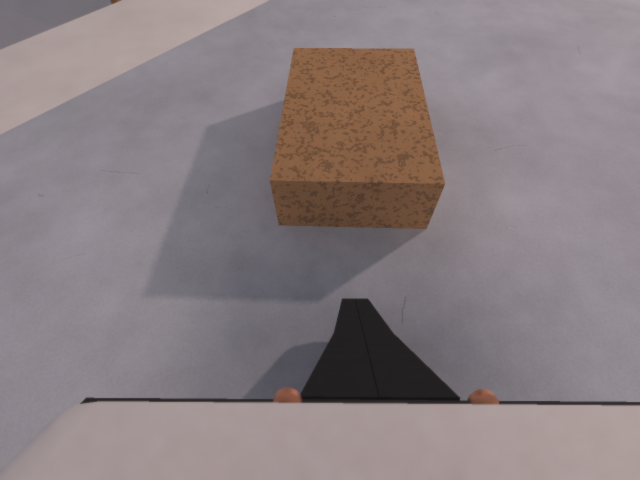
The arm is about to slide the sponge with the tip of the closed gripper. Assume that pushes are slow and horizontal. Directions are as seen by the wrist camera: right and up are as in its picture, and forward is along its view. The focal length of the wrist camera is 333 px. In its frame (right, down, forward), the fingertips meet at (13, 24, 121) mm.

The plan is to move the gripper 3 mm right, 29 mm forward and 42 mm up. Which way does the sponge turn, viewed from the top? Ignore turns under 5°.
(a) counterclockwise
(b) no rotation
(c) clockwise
b

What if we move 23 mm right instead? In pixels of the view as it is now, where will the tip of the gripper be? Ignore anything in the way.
(417, 306)

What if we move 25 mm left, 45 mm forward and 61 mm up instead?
(294, 166)
